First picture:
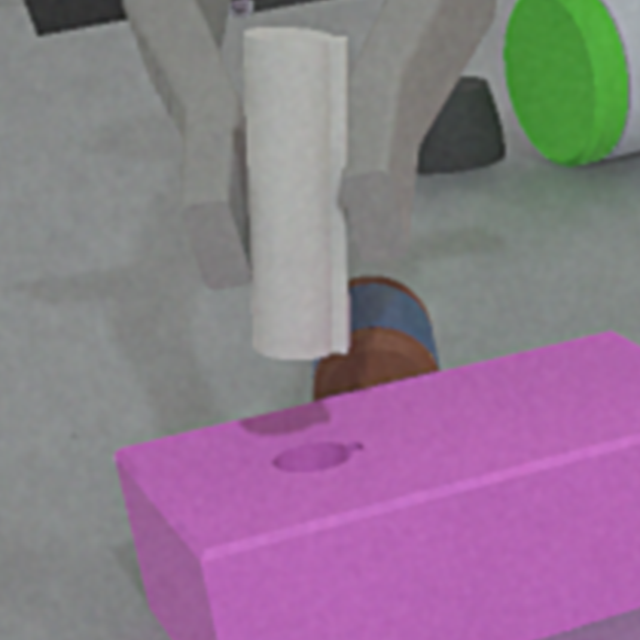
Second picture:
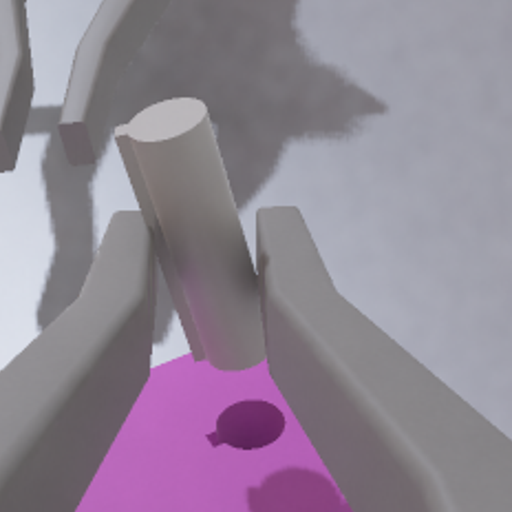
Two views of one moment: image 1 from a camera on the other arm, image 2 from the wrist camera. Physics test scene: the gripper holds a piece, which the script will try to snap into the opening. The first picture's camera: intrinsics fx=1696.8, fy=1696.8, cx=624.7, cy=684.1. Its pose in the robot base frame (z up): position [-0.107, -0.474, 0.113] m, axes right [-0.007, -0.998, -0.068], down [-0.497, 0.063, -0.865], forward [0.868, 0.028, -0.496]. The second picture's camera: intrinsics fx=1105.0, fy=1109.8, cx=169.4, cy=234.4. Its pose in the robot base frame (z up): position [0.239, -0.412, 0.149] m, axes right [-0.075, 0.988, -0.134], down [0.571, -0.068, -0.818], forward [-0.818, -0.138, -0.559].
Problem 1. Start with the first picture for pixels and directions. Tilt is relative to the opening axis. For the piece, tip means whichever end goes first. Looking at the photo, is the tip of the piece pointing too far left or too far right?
It's pointing too far left.
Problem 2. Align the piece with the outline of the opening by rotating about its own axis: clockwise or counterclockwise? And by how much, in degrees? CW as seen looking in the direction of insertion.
counterclockwise, 25.3 degrees
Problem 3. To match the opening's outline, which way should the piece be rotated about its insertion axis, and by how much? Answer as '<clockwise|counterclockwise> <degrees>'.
counterclockwise 25.3
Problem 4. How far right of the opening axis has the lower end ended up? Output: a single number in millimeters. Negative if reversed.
0.0
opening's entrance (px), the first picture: (313, 457)
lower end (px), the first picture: (294, 346)
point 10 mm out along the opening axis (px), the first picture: (301, 388)
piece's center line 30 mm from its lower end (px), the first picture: (289, 115)
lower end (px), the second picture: (240, 346)
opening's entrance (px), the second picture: (250, 424)
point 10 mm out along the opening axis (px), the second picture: (244, 376)
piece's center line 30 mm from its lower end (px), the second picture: (186, 180)
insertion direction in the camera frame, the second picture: [0.13, 0.82, 0.56]
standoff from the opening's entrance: 15.9 mm
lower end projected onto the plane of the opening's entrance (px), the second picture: (250, 424)
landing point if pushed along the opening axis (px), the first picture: (313, 457)
